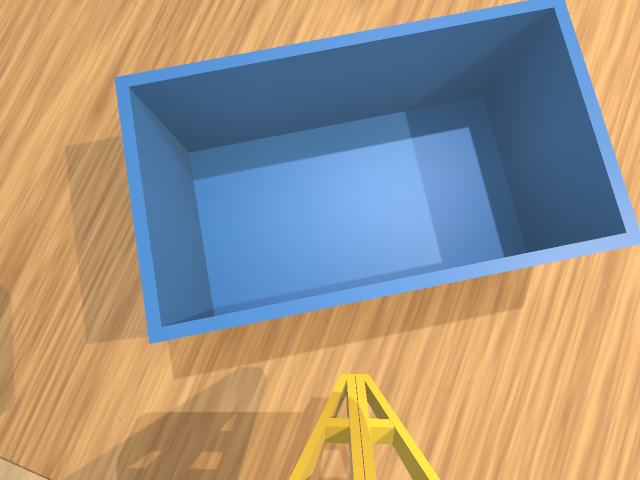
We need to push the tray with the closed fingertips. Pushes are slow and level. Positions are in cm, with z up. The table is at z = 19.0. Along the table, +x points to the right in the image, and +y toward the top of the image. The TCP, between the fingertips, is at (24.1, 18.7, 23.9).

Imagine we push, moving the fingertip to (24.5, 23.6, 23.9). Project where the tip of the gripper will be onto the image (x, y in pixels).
(365, 219)

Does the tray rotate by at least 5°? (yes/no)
no
